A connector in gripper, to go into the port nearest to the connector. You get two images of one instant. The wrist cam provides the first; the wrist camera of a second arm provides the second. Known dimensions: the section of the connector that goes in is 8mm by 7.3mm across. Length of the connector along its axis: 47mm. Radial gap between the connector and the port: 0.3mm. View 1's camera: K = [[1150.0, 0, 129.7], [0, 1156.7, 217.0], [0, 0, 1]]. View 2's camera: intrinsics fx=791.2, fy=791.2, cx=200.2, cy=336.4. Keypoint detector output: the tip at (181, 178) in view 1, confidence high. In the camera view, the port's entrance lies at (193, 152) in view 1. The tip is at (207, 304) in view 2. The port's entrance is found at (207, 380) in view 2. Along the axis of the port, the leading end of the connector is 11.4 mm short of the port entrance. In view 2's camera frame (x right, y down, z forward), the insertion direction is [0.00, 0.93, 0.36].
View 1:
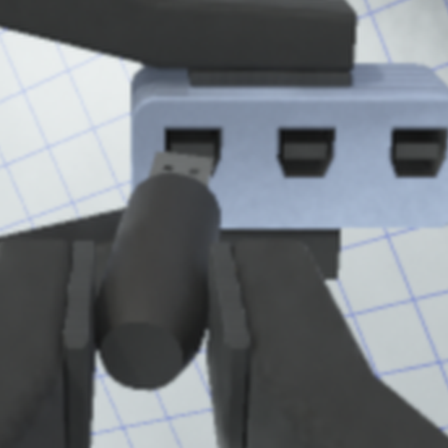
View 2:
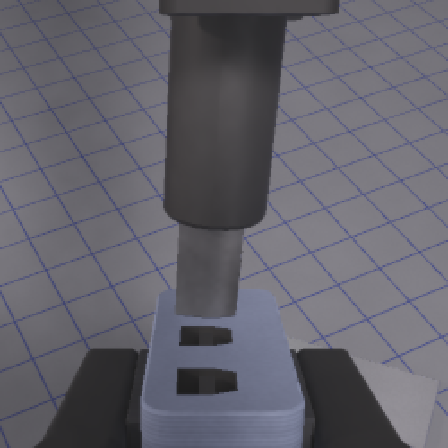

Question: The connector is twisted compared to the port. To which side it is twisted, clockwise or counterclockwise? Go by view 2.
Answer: Clockwise
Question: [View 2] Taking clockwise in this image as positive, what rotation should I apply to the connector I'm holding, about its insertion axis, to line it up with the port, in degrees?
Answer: -5°
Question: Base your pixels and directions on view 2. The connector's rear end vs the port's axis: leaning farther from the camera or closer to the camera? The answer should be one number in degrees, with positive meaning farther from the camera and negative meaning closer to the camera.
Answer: -7
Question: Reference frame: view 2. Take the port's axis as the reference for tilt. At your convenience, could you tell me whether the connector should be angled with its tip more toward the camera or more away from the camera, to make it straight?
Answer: Toward
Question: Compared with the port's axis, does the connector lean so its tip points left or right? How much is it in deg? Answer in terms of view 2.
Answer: Left, 4°
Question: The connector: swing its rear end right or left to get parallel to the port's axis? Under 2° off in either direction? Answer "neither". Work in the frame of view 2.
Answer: Left
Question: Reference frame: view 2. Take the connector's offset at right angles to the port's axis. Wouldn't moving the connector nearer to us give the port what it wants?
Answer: No
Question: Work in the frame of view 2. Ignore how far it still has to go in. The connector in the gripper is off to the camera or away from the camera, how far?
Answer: To the camera, 2 mm.
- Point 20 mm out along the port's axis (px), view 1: (200, 199)
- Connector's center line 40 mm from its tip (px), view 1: (149, 321)
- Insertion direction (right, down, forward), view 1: [0.00, -0.36, 0.93]
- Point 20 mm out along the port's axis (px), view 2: (207, 232)
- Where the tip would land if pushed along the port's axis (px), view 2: (207, 387)
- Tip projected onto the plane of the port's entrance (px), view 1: (178, 152)
